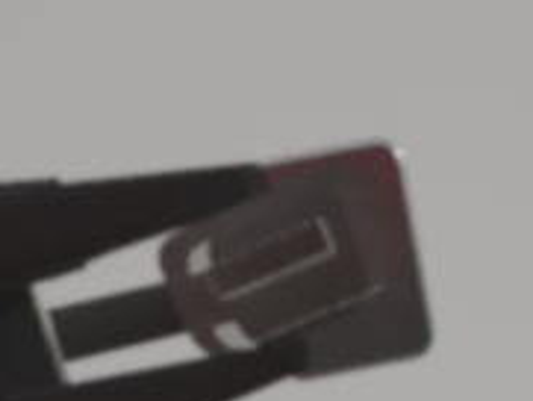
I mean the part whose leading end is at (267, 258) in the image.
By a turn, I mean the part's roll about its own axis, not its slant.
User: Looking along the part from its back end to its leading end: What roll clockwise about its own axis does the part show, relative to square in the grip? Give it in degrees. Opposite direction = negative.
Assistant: +10
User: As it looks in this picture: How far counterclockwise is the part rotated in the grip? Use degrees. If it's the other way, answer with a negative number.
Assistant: +10
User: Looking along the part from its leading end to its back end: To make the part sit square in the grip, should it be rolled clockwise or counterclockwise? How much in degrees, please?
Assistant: 10° clockwise
